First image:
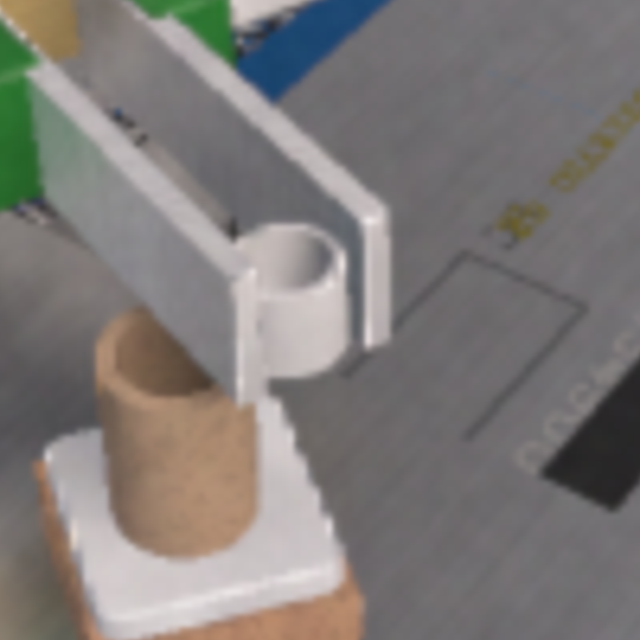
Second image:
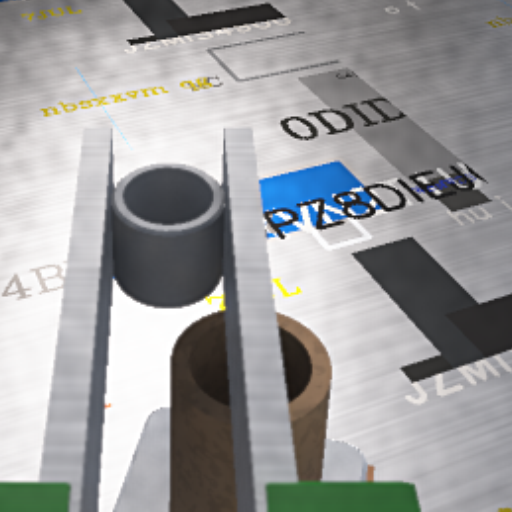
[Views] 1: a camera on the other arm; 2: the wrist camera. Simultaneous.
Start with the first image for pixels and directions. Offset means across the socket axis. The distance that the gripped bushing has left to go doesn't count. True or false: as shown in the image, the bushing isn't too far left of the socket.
True
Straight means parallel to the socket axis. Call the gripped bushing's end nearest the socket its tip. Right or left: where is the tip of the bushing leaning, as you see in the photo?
right
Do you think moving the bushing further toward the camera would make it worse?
Yes
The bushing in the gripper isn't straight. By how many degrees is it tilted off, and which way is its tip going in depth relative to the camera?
3°, tip toward the camera
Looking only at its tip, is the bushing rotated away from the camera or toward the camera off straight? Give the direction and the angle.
Toward the camera, 3°
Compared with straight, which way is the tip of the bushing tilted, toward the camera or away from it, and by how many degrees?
Toward the camera, 3°
